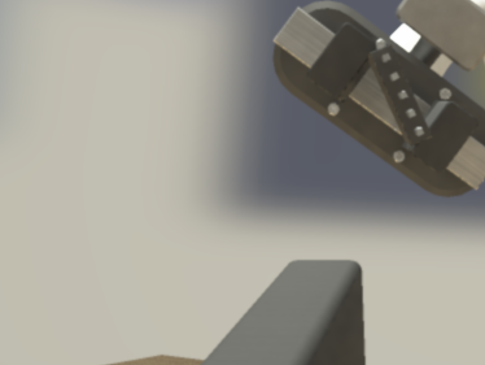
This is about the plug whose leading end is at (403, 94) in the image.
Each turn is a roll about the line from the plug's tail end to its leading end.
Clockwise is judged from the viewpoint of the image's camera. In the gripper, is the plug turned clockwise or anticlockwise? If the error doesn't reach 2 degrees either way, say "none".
clockwise
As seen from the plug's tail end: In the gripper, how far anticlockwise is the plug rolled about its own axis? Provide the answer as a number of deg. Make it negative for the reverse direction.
29
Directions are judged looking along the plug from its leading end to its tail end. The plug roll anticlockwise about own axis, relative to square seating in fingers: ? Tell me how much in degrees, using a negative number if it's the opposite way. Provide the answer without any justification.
-29
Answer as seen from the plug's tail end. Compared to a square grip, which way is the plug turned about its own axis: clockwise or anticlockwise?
anticlockwise
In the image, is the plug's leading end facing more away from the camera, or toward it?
toward
